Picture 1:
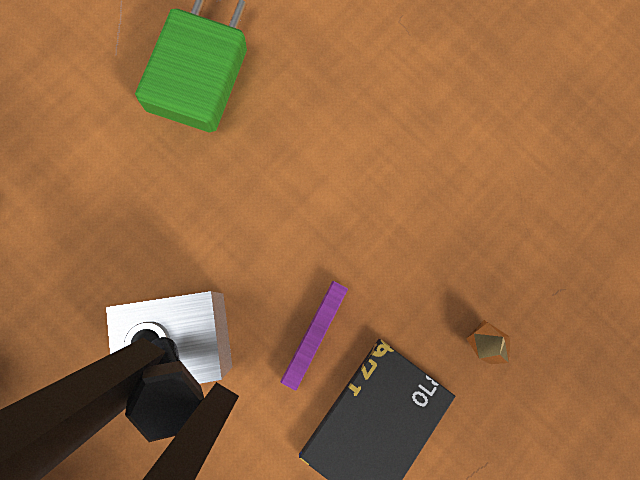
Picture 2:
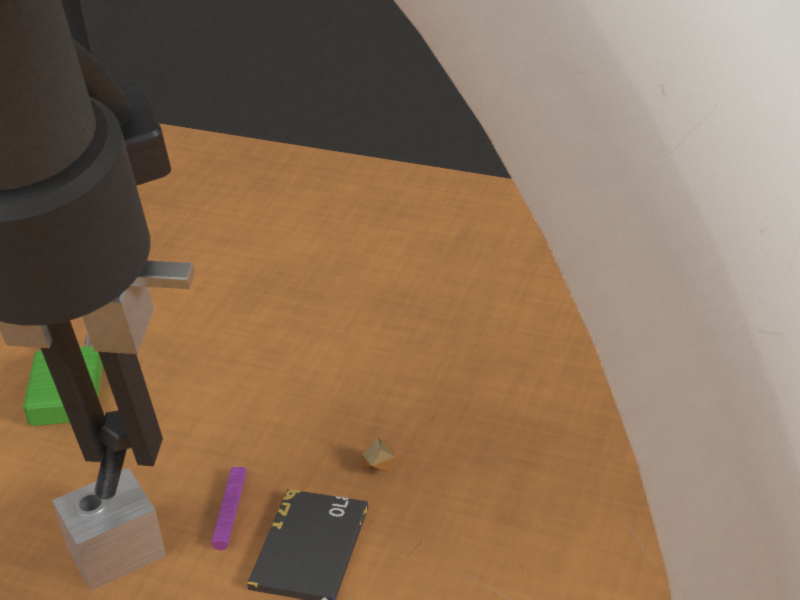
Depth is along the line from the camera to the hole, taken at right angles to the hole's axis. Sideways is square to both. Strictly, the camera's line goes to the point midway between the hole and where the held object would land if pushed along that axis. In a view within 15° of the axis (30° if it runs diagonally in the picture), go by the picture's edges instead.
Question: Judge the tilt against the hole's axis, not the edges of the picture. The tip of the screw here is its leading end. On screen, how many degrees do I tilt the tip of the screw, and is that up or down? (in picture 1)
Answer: 15°, down
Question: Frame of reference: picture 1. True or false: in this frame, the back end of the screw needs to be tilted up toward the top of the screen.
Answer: True
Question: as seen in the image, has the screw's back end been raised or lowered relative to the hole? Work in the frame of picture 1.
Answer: it's been lowered.
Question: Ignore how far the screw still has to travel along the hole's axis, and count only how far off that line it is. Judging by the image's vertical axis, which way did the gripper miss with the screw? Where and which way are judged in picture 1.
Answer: Down
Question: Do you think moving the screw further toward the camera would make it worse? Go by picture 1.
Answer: Yes
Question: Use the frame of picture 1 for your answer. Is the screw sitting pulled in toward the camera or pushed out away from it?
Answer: Pulled in toward the camera, 6.6 mm.
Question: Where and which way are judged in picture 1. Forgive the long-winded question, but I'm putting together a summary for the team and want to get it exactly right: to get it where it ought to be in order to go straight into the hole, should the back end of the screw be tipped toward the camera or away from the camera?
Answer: Away
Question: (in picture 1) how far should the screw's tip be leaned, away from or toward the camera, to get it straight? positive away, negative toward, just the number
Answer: -13°
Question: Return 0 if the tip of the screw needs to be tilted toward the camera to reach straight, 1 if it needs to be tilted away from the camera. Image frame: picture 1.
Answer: 0
